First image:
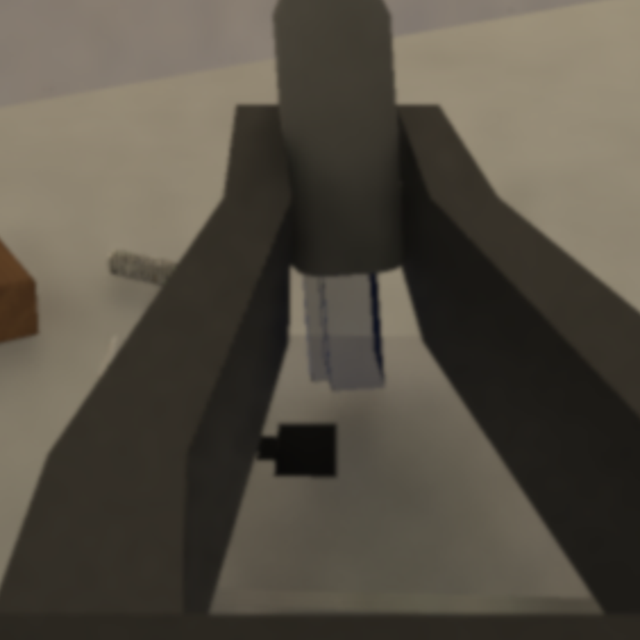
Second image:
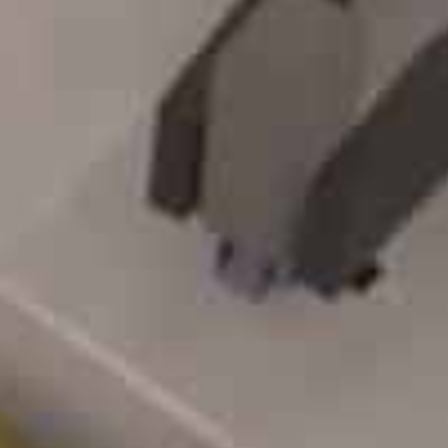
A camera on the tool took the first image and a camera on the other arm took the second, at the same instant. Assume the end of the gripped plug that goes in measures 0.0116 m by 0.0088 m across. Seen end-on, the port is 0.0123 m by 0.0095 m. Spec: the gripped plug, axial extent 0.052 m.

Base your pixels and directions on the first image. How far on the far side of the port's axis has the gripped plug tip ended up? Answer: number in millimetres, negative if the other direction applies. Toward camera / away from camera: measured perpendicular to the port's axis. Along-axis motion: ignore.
9.7
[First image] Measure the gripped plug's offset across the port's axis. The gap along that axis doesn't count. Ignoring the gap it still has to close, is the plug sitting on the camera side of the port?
No
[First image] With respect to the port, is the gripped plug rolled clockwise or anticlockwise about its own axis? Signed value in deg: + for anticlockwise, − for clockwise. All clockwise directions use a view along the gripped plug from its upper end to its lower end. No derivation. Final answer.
5
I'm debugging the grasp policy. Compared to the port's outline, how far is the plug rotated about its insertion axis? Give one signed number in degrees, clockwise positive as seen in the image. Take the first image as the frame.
-5°
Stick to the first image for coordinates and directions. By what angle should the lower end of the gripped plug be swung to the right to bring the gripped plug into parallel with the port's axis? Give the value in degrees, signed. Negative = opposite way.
-3
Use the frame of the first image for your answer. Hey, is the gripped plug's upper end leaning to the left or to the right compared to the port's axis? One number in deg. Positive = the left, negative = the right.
3
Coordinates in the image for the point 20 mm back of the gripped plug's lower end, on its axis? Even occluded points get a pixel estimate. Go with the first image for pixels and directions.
(343, 218)
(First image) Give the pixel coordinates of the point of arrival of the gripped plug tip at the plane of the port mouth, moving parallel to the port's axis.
(354, 409)
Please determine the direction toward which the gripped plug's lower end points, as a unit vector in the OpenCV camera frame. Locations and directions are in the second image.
[0.07, 0.48, 0.87]
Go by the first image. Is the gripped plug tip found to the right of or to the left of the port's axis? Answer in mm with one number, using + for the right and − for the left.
6.0
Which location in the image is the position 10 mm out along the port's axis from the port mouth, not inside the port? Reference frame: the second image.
(347, 214)
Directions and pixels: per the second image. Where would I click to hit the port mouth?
(337, 259)
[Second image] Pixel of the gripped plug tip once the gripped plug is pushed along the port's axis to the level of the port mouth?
(256, 282)
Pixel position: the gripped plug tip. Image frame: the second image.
(260, 260)
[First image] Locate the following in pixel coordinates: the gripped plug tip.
(353, 372)
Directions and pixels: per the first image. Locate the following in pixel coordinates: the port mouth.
(306, 449)
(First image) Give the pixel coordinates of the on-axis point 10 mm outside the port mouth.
(304, 372)
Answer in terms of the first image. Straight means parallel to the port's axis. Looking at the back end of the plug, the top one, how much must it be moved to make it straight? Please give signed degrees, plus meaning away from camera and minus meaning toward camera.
-5°
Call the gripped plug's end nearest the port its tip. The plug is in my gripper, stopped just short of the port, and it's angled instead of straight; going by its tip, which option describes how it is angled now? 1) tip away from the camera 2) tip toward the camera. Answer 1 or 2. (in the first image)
2
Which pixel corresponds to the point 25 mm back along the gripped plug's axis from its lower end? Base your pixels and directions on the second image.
(276, 158)
